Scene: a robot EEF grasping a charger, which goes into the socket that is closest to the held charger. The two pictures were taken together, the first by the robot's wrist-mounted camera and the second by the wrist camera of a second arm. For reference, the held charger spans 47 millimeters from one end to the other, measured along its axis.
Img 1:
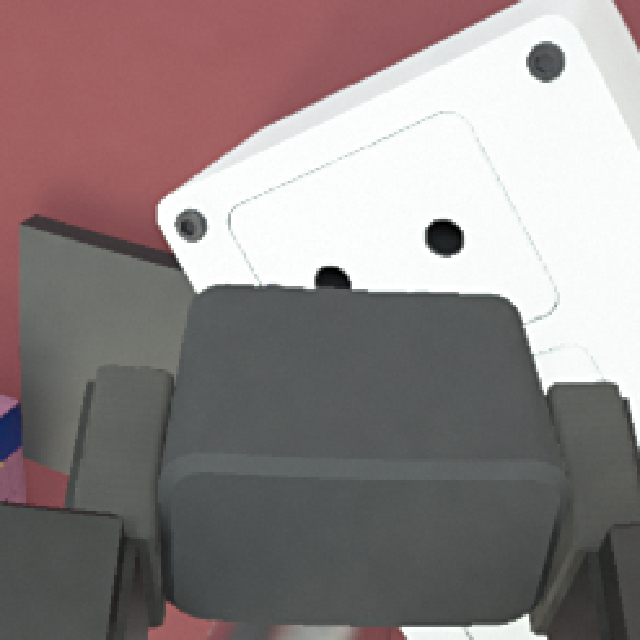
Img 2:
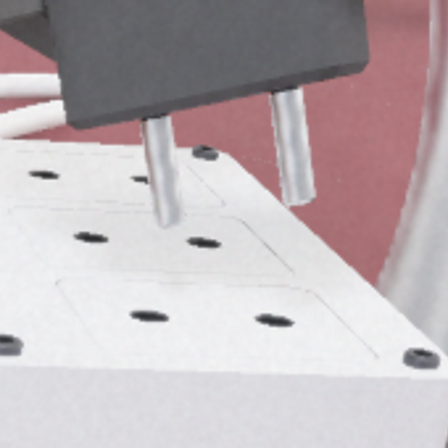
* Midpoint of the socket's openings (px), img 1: [387, 261]
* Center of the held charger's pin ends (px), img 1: [347, 297]
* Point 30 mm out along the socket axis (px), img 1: [315, 356]
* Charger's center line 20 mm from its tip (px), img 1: [352, 390]
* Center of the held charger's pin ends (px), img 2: [234, 215]
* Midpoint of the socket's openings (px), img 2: [212, 318]
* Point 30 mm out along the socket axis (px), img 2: [248, 104]
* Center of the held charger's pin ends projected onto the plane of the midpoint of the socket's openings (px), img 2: [216, 321]
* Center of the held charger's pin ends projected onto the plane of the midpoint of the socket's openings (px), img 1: [381, 253]
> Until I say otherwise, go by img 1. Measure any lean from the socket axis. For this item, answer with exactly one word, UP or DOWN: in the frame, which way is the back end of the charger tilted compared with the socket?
DOWN
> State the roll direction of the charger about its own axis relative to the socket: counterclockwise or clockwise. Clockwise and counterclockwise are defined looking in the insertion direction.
Clockwise
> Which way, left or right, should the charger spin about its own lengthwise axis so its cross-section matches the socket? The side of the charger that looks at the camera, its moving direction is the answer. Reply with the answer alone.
Left
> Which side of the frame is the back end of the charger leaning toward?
Right
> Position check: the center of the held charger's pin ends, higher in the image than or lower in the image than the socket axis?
Higher
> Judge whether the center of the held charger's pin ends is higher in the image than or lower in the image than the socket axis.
Higher
